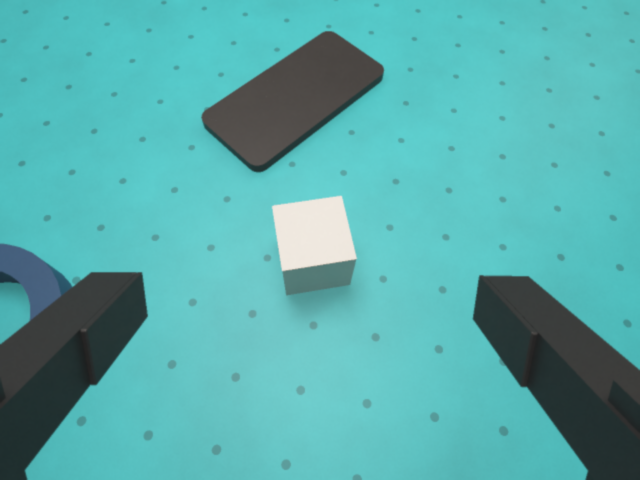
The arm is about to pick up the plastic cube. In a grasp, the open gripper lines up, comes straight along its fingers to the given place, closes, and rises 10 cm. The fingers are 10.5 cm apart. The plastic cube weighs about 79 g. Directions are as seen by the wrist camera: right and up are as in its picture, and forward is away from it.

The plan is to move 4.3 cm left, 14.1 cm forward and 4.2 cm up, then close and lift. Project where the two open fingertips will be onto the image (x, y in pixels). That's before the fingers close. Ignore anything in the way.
(168, 202) and (331, 204)

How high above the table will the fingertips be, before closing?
3.8 cm

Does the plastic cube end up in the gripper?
No.
